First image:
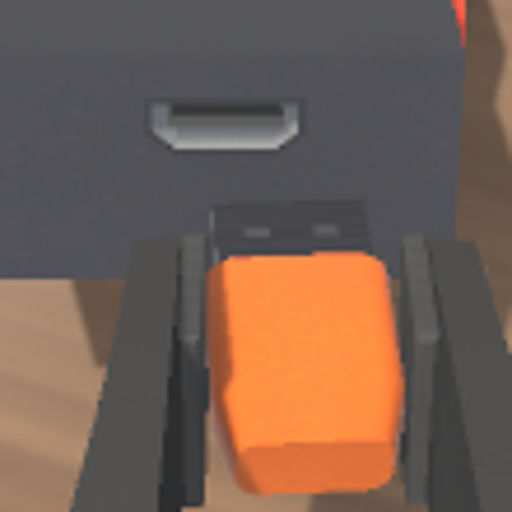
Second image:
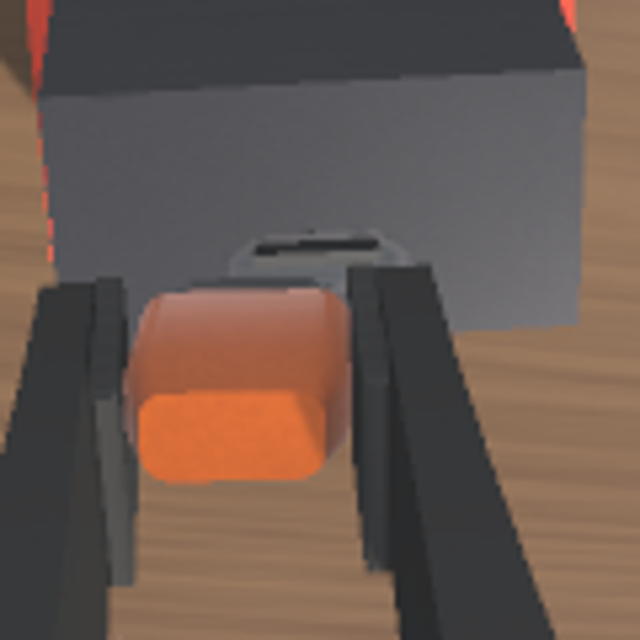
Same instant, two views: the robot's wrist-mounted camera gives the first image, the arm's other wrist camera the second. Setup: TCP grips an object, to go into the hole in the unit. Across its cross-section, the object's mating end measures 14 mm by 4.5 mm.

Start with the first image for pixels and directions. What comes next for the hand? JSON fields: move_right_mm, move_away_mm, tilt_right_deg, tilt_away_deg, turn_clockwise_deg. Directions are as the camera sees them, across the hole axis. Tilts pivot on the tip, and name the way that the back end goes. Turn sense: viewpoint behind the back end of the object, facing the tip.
{"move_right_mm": -5.9, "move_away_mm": -3.5, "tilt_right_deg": -4, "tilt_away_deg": -13, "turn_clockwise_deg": 0}
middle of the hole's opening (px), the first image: [225, 126]
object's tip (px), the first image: [288, 217]
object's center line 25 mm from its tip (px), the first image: [309, 422]
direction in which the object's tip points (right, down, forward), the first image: [-0.06, -0.64, 0.77]
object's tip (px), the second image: [251, 303]
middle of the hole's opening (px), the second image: [317, 263]
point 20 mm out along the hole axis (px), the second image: [331, 389]
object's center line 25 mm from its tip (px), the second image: [235, 411]
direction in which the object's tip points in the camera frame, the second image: [0.07, -0.23, 0.97]
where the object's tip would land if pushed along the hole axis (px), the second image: [248, 232]
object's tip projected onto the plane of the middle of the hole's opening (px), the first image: [286, 158]
